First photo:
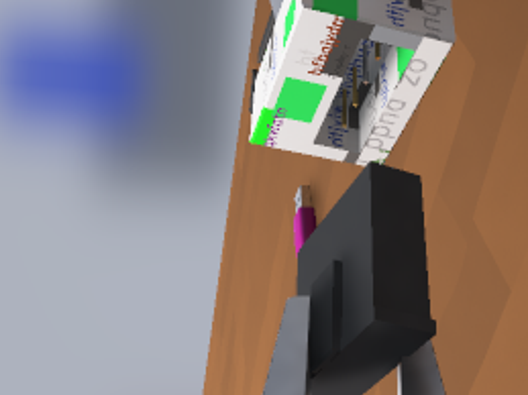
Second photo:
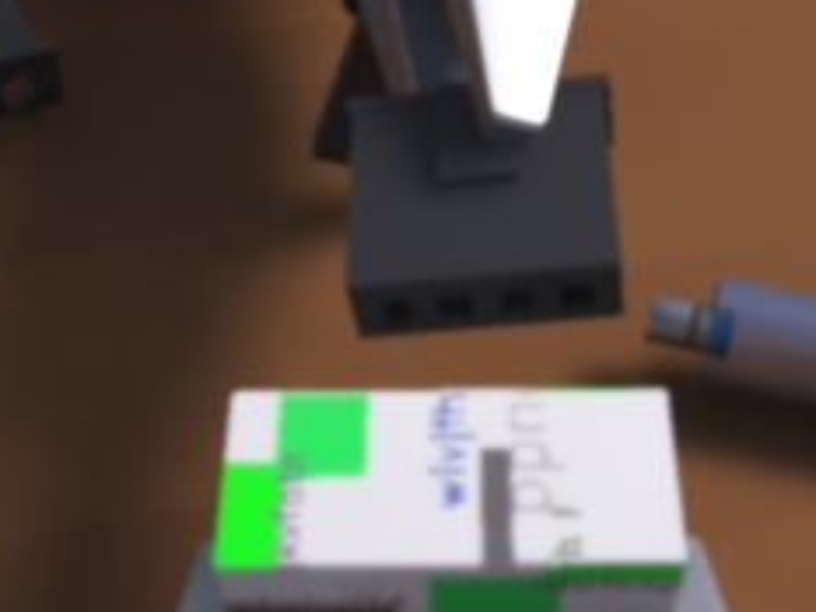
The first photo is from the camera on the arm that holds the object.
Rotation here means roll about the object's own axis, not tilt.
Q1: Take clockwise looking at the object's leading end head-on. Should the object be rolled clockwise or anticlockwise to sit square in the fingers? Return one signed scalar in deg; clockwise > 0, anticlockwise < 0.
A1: +26
